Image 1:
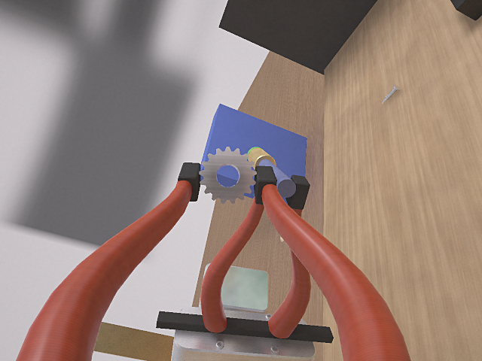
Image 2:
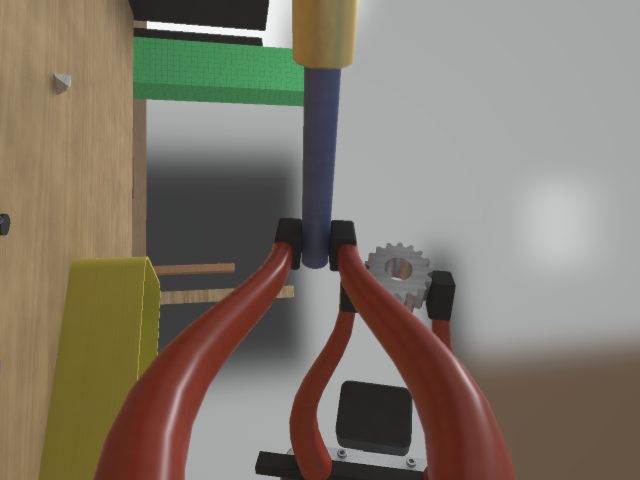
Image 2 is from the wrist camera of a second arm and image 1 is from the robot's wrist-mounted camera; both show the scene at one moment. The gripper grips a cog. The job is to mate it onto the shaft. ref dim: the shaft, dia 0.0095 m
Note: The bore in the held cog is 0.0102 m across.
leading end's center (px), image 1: (227,176)
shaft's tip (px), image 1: (286,188)
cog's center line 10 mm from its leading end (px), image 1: (227,175)
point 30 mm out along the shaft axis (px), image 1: (303,206)
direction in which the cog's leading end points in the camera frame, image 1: [-0.05, 0.02, 1.00]
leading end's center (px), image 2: (398,268)
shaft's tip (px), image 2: (314,259)
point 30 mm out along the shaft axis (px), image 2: (312,317)
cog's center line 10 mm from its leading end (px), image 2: (395,283)
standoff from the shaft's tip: 5.2 mm
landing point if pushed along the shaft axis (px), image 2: (400,257)
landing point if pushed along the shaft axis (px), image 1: (227,173)

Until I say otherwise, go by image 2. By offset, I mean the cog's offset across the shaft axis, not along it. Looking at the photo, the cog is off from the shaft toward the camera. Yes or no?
No

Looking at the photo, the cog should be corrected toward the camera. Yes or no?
Yes

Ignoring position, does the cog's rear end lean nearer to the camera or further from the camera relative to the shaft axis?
further

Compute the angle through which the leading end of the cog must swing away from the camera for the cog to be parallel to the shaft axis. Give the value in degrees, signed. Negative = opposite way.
+13

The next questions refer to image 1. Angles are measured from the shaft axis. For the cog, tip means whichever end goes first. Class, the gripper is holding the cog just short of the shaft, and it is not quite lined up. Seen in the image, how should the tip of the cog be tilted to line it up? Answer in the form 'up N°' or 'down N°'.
up 13°

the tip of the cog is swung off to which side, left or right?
right

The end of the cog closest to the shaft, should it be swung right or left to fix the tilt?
It should be swung left.
